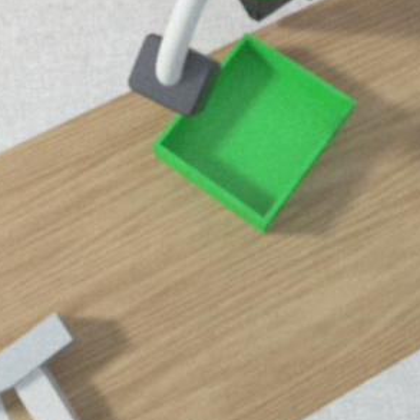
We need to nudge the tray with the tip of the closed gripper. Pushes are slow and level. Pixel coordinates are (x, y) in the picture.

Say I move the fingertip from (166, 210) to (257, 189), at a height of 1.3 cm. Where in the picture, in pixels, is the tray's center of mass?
(253, 132)

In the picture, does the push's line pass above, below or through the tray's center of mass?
Below it

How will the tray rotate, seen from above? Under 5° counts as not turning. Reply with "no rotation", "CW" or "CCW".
CCW
